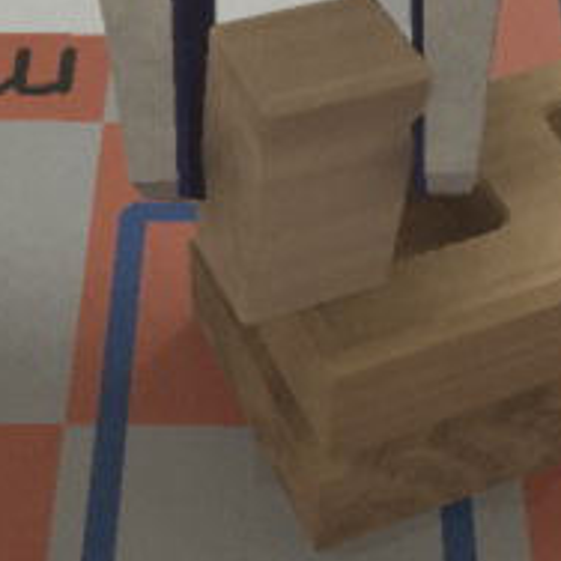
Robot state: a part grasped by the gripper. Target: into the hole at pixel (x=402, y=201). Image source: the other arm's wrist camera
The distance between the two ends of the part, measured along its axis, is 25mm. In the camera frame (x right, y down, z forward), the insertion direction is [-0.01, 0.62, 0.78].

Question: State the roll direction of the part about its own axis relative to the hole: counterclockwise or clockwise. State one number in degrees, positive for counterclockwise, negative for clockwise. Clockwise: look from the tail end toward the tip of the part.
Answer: 2.3

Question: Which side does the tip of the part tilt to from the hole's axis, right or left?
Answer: left

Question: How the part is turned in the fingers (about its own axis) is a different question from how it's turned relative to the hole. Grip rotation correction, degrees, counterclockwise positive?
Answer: -30.3°

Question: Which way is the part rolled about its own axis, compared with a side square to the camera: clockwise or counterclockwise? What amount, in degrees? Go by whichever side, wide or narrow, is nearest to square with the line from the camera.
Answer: counterclockwise, 31.9°

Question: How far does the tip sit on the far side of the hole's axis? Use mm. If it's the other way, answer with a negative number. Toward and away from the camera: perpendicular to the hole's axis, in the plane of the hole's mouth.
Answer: -10

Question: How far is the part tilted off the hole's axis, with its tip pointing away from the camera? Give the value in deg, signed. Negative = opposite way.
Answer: 0.4

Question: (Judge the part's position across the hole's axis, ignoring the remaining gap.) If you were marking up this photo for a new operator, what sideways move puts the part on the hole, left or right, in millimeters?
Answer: Right, 10 mm

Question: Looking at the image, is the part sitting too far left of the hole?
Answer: Yes

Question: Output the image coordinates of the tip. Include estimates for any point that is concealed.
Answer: (289, 265)

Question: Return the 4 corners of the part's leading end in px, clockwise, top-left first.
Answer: (202, 246), (329, 211), (377, 283), (246, 323)

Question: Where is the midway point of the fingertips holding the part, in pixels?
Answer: (311, 196)

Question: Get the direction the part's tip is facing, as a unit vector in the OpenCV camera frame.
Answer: [-0.10, 0.61, 0.79]

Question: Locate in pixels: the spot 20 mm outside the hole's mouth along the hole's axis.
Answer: (419, 24)

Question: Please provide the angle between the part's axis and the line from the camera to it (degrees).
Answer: 42.8°

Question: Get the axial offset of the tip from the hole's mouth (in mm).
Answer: 1 mm

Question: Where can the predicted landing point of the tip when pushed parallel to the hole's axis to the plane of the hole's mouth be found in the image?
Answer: (289, 272)

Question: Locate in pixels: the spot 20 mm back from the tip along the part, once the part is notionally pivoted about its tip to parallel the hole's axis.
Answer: (291, 87)
